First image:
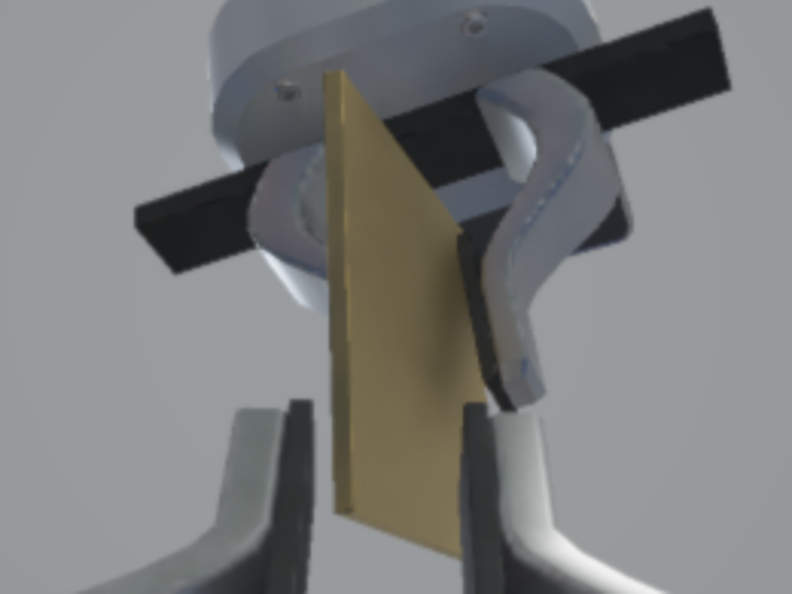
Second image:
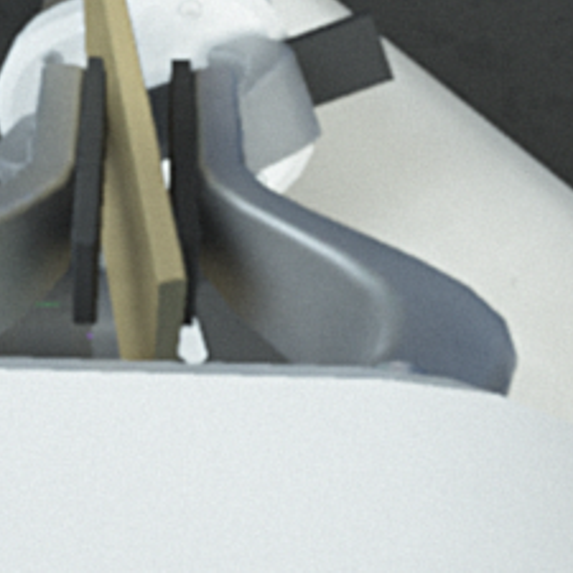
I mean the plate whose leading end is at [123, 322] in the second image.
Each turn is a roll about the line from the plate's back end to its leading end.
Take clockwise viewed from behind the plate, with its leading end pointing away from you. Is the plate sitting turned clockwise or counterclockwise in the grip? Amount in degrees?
counterclockwise, 11 deg
